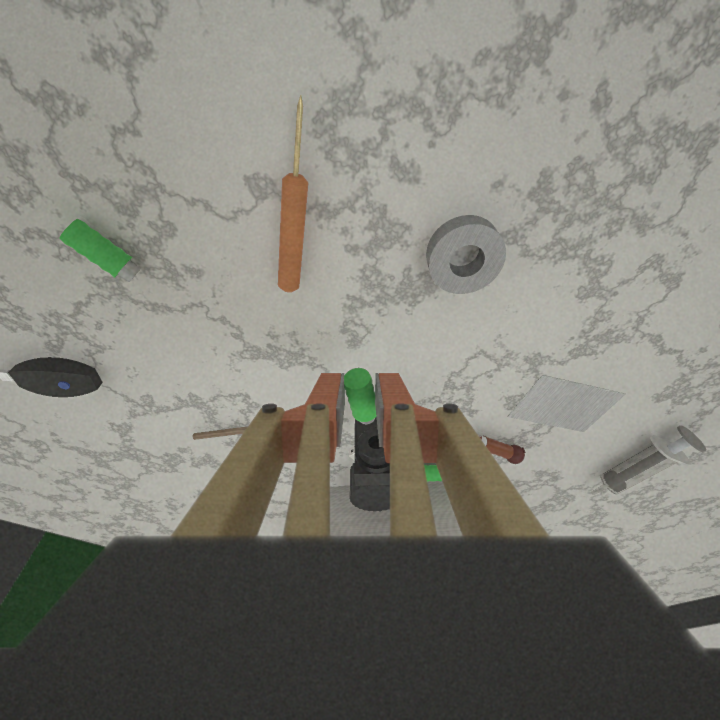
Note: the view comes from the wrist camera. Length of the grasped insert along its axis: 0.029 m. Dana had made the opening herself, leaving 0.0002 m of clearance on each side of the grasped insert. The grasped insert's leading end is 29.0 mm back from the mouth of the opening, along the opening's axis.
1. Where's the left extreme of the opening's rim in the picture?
(368, 442)
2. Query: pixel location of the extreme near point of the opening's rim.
(376, 449)
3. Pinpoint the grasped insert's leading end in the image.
(366, 417)
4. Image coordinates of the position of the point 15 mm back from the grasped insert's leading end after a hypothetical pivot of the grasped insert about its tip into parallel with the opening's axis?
(365, 395)
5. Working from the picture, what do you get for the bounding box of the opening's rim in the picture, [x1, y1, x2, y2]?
[368, 435, 384, 449]
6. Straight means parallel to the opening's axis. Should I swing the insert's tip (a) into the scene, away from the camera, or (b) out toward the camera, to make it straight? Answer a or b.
b
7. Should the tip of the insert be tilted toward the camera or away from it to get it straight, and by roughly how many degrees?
Toward the camera, 6°
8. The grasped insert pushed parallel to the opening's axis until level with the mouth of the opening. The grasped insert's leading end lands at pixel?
(369, 453)
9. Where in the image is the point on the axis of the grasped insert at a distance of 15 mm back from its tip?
(361, 398)
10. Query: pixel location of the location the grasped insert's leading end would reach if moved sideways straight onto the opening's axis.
(375, 406)
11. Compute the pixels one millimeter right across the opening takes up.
1.9
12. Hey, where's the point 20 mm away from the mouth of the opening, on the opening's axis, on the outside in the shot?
(375, 418)
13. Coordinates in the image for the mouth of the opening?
(376, 442)
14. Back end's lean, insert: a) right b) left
b
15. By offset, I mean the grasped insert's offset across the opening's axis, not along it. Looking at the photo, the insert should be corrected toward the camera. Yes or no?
No
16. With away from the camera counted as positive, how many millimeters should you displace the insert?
6.6 mm
